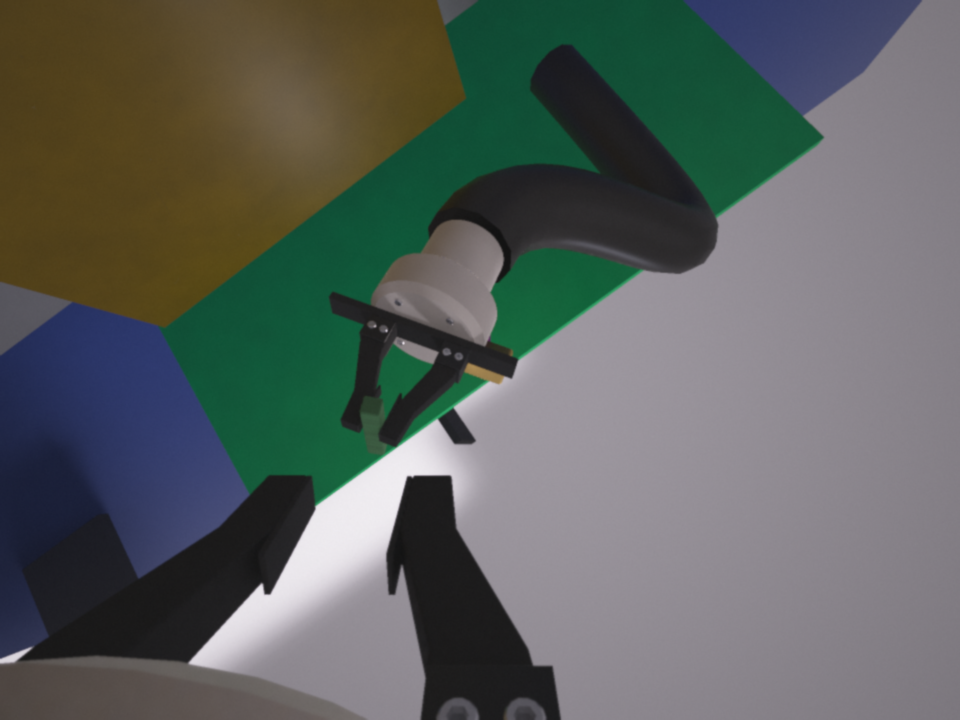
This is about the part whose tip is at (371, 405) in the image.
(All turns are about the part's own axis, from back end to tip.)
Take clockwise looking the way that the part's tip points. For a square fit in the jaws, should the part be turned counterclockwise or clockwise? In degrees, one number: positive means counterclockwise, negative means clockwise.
13

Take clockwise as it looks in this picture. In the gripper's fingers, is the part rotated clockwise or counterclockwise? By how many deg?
Counterclockwise, 13 degrees

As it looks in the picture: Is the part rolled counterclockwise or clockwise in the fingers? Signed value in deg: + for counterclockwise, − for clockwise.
13

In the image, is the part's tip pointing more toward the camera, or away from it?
Toward

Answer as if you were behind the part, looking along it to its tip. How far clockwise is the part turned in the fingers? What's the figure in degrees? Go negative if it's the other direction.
13
